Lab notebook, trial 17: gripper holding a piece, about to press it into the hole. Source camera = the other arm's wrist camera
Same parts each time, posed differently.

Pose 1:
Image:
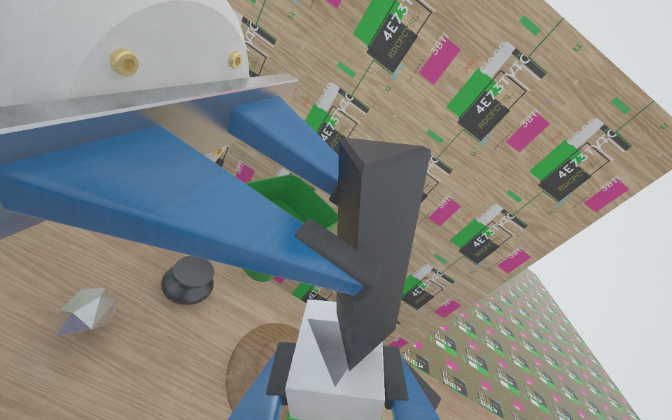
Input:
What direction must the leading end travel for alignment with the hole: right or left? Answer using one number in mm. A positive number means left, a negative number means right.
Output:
8.0

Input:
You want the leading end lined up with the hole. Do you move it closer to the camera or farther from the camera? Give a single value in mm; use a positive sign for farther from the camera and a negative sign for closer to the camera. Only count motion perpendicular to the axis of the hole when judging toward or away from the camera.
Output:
1.7

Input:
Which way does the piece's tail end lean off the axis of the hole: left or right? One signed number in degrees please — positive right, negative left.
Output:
0
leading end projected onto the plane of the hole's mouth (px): (359, 346)

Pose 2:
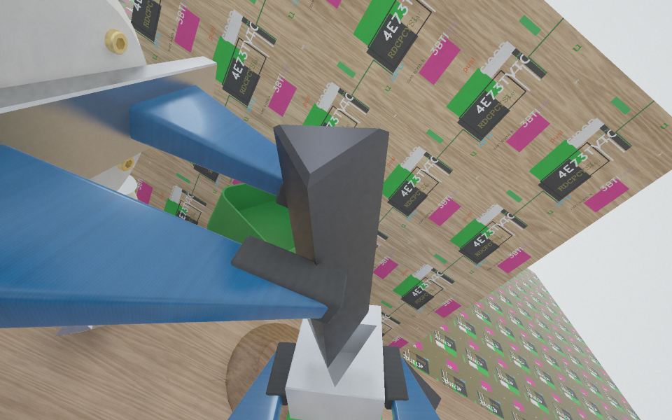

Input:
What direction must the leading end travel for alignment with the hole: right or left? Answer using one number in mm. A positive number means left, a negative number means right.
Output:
-2.4

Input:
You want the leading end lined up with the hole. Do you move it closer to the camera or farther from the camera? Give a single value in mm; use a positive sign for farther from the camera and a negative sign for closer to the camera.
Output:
3.2

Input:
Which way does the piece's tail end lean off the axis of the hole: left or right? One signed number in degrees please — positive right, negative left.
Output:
-2
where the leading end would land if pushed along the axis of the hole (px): (333, 348)
